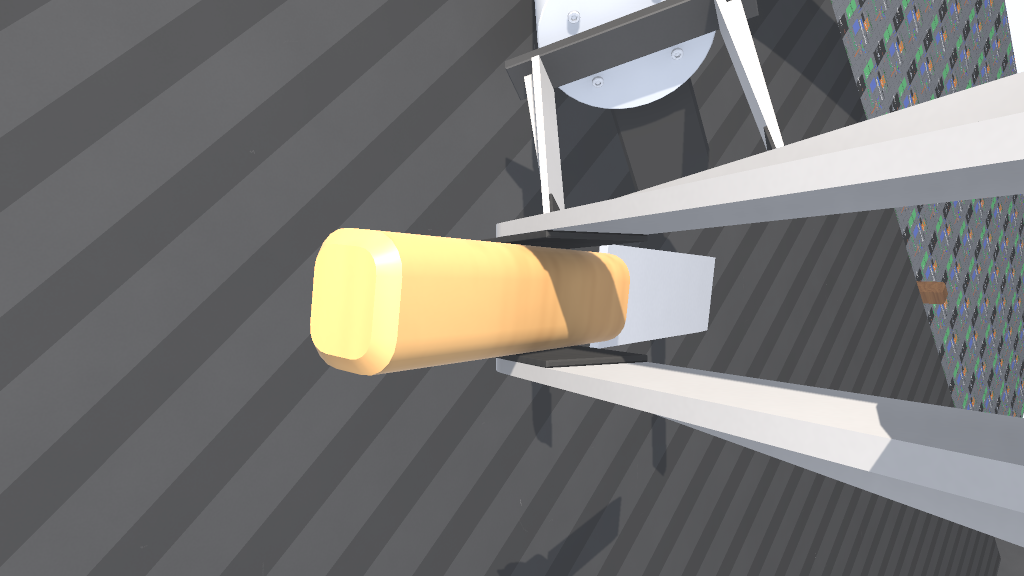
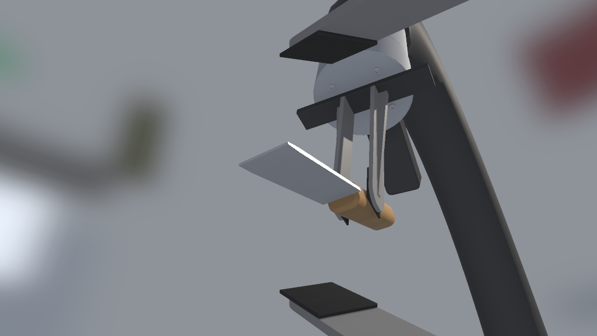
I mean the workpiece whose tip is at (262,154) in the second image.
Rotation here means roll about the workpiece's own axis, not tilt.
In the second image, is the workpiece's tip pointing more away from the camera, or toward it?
Toward
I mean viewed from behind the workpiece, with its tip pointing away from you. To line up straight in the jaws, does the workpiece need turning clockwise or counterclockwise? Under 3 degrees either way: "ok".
Counterclockwise
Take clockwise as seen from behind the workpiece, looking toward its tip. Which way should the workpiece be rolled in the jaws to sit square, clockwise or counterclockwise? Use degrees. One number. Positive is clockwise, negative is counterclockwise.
-6
